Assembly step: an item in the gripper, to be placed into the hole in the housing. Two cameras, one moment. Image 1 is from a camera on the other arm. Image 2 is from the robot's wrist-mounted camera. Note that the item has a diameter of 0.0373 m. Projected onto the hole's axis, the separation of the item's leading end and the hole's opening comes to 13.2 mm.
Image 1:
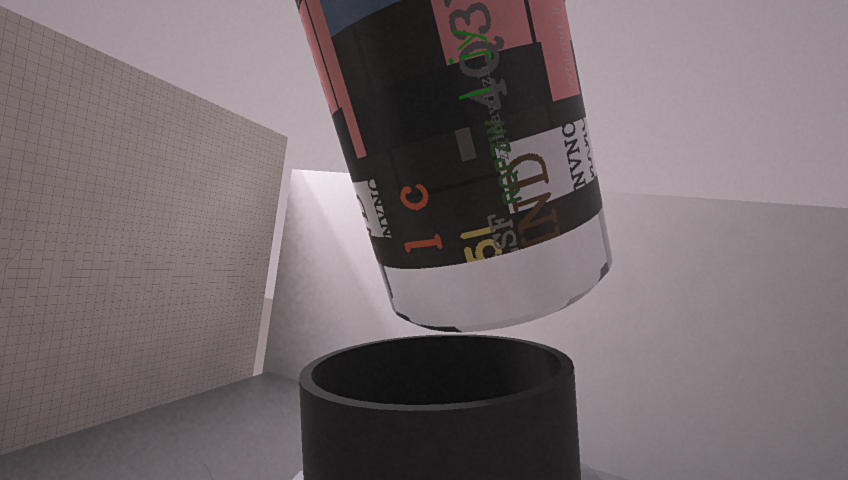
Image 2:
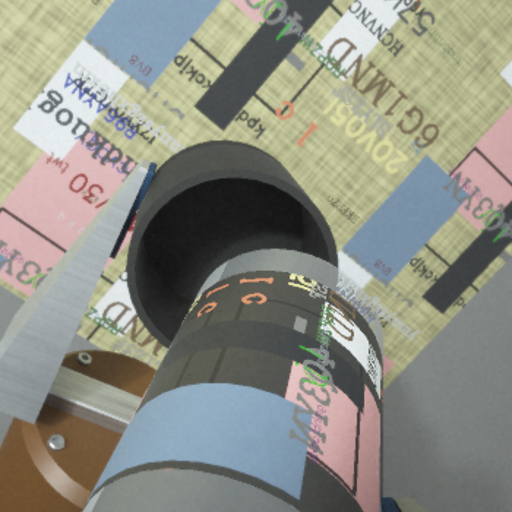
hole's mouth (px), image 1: (434, 360)
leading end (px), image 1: (497, 284)
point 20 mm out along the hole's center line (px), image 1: (428, 248)
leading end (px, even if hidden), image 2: (285, 328)
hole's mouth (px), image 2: (232, 272)
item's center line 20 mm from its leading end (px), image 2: (268, 392)
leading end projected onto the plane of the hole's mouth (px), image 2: (275, 300)
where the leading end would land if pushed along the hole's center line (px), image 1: (502, 361)

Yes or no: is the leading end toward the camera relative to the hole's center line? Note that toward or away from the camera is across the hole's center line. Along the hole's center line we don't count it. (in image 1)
yes

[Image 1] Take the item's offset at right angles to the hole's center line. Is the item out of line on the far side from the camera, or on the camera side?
On the camera side, 1 mm.

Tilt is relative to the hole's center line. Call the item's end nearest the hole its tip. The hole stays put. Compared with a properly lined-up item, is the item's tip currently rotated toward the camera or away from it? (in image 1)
The tip is rotated 15° away from the camera.

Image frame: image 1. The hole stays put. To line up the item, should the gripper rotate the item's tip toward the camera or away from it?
Rotate the tip 15° toward the camera.

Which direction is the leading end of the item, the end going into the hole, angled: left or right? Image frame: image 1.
right

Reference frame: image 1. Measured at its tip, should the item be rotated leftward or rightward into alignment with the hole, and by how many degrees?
Leftward, 11°

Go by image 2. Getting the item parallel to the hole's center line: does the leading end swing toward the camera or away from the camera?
away

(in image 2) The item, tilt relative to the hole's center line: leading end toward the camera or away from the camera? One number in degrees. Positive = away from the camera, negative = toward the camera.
-3
